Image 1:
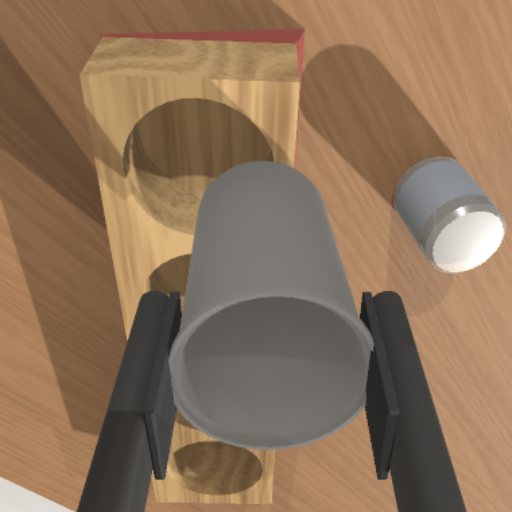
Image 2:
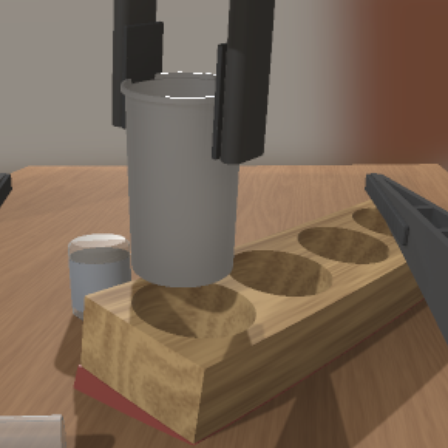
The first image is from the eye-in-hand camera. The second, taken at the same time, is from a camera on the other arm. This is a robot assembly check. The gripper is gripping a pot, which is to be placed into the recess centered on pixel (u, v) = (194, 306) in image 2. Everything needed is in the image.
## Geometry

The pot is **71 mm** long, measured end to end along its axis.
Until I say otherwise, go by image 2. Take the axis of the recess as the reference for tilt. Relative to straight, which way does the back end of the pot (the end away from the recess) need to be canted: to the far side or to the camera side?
Far side
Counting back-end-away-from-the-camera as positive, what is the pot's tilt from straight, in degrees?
-3 degrees
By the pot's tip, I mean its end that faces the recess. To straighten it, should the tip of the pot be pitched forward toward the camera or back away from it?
The tip should be pitched forward toward the camera.
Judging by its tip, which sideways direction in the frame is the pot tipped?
Right
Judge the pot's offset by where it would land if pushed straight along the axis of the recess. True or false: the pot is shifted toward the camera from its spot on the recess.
False
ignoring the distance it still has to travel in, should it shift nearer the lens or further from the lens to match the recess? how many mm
nearer the lens, 21.9 mm
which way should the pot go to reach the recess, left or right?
right
